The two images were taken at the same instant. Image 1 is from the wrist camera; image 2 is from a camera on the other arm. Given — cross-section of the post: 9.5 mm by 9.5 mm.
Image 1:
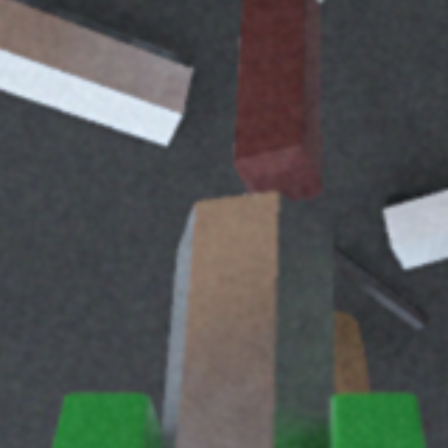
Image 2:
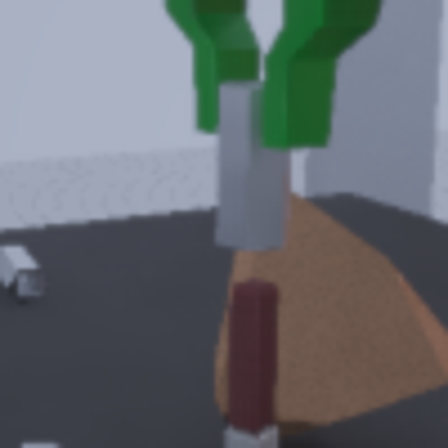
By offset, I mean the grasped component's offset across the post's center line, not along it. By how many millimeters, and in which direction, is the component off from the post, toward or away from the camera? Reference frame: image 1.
1 mm toward the camera

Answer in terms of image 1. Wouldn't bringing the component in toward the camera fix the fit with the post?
No

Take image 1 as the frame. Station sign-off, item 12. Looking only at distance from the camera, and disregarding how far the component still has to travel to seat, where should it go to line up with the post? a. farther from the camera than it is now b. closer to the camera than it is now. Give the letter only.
a

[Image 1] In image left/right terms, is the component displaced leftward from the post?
Yes

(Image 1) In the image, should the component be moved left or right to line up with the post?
Right

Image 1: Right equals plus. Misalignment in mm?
-3 mm
